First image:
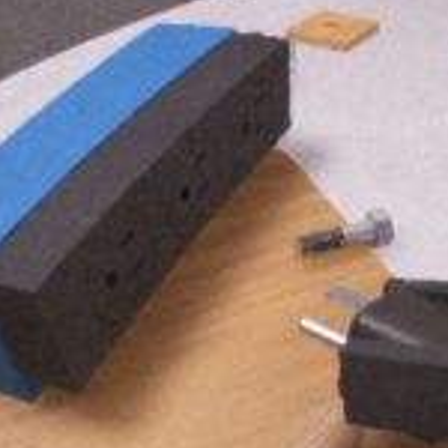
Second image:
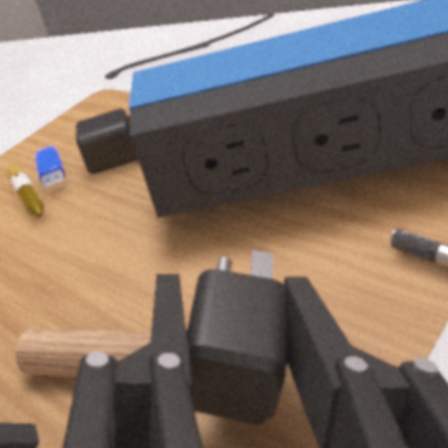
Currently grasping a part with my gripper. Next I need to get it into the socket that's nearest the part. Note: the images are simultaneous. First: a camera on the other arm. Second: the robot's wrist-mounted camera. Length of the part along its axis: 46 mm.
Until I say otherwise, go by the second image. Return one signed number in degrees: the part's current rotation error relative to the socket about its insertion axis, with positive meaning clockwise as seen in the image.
17

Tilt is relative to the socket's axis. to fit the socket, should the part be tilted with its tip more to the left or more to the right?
left

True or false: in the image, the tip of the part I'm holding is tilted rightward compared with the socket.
True
